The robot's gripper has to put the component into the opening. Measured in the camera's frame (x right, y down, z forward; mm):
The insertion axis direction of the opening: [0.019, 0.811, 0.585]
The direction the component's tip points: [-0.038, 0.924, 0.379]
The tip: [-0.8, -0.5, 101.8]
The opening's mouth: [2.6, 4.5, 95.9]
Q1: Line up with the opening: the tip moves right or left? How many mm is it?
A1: 3.4 mm right
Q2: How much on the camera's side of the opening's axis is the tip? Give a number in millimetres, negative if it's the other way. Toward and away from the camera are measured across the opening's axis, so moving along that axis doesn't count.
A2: -7.7
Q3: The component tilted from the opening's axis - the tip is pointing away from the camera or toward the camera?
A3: Toward
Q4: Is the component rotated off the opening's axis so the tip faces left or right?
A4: Left
